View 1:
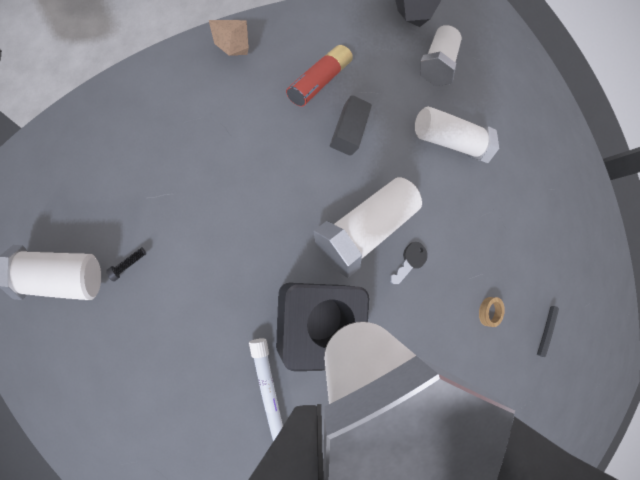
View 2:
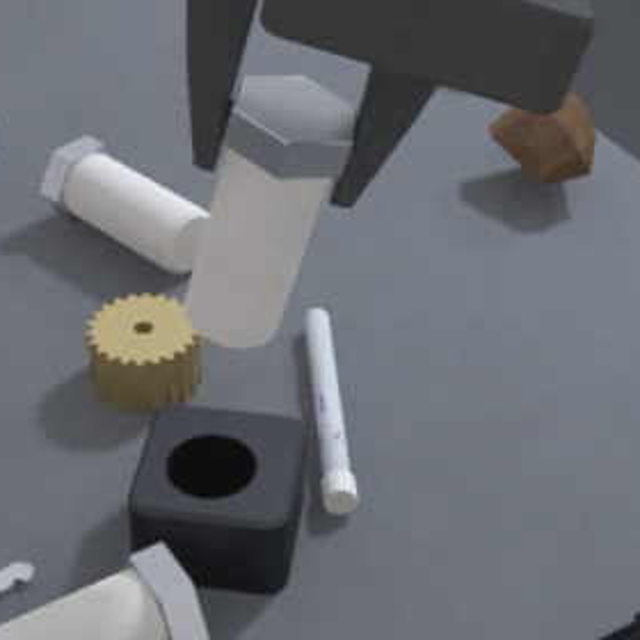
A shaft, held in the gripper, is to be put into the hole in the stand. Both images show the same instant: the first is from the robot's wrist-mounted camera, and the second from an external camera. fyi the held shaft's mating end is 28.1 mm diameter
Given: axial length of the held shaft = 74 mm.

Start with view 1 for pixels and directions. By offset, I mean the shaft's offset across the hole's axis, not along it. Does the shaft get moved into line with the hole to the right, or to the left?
right

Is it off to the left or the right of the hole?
left

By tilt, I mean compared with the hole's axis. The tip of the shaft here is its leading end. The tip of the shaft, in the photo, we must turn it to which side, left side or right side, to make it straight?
left

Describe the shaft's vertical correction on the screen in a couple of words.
Move it up

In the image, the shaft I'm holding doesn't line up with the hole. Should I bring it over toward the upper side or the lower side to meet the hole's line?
upper
